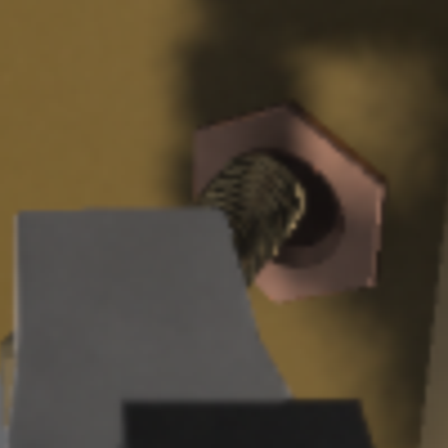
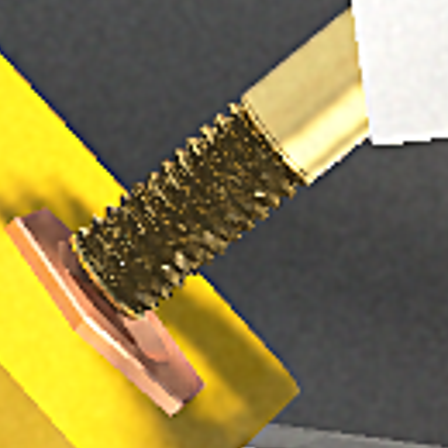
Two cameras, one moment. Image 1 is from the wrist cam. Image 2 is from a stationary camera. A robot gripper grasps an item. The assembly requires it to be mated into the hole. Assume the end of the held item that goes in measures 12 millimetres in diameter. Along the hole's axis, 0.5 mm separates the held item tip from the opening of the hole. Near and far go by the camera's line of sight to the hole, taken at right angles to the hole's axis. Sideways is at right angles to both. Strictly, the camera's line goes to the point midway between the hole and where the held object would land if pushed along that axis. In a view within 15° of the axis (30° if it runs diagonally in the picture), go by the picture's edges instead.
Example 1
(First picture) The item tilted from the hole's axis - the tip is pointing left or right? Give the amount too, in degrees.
3° left
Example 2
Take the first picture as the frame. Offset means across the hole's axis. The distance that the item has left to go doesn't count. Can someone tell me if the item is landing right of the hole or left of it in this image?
It's landing left of it.
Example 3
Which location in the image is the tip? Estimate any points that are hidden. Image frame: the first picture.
[262, 191]
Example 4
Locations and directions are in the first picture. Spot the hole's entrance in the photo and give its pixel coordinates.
[281, 208]
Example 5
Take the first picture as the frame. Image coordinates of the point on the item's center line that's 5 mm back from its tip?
[247, 210]
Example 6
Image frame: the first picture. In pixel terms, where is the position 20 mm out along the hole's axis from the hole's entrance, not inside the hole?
[208, 284]
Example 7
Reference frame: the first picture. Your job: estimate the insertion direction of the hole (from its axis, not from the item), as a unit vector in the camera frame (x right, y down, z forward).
[0.57, -0.36, 0.74]
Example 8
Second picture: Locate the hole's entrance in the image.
[113, 302]
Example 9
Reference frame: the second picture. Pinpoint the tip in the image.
[103, 279]
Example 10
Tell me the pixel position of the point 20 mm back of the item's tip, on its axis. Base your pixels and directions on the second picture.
[246, 162]
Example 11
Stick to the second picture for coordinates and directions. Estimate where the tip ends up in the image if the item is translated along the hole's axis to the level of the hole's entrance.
[100, 282]
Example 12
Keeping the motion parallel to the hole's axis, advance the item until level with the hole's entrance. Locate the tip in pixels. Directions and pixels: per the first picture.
[263, 190]
